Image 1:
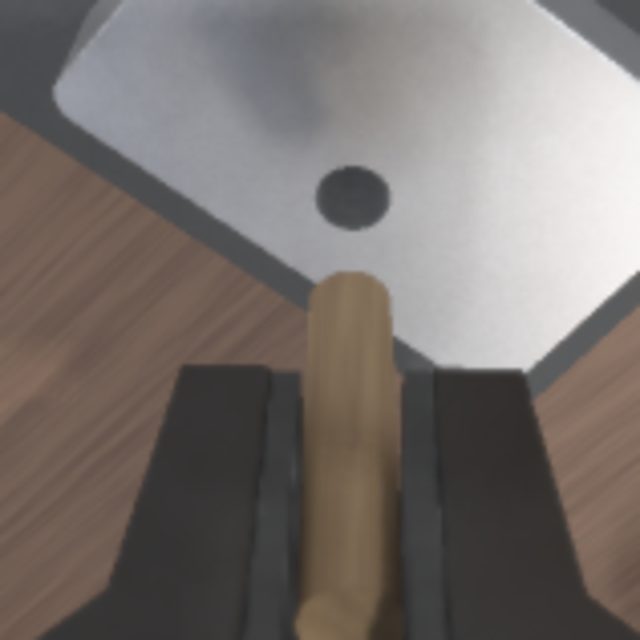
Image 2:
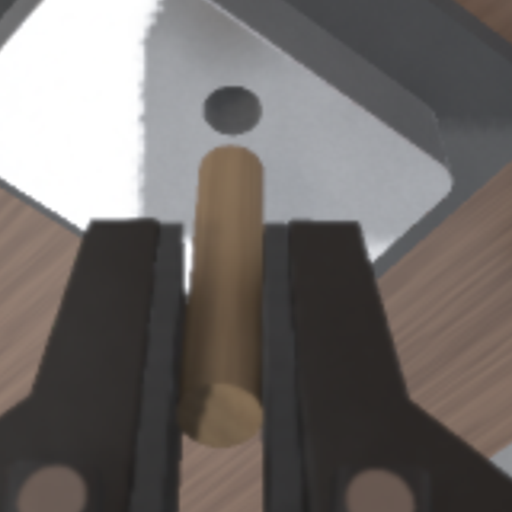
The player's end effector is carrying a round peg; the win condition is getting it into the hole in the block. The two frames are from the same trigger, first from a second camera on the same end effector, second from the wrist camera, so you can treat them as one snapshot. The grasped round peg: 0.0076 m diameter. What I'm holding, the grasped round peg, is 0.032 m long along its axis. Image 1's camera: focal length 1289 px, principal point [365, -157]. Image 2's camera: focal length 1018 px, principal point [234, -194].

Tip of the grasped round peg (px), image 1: [350, 303]
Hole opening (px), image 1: [353, 198]
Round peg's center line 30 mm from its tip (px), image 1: [350, 597]
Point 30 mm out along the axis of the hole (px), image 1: [346, 424]
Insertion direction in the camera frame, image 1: [0.01, -0.35, 0.94]
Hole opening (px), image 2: [232, 110]
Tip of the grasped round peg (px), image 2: [231, 171]
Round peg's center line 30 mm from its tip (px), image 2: [220, 394]
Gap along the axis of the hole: 13.7 mm
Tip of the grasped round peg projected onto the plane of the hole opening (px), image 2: [232, 99]
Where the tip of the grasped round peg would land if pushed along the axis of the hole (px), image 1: [352, 212]
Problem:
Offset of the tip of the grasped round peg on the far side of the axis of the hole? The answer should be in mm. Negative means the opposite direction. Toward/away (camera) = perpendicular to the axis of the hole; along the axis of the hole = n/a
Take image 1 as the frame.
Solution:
1.7
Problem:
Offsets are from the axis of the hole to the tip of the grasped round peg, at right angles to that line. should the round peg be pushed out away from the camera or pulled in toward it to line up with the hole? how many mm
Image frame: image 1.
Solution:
pulled in toward the camera, 1.7 mm
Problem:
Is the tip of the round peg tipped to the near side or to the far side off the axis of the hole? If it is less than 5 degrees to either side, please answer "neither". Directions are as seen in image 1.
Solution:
neither
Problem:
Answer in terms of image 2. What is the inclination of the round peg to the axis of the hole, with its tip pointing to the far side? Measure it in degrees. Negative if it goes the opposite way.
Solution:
1
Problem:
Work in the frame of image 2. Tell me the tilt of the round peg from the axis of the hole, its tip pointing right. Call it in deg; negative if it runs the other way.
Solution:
1
